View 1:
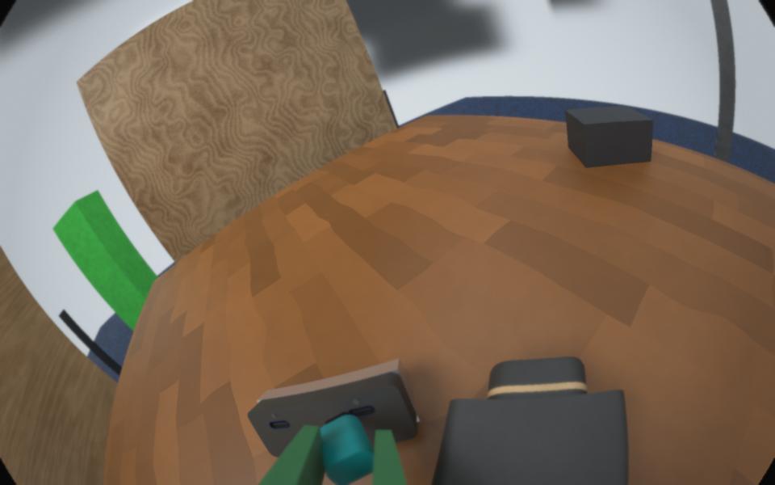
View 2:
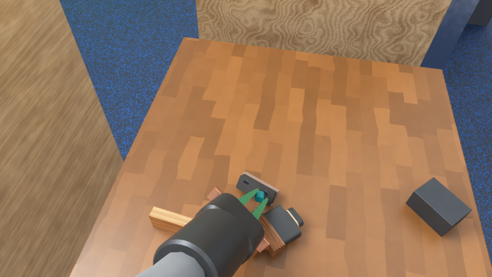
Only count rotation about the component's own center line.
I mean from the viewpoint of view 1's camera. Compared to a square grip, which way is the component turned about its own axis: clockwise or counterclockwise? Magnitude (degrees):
28° counterclockwise
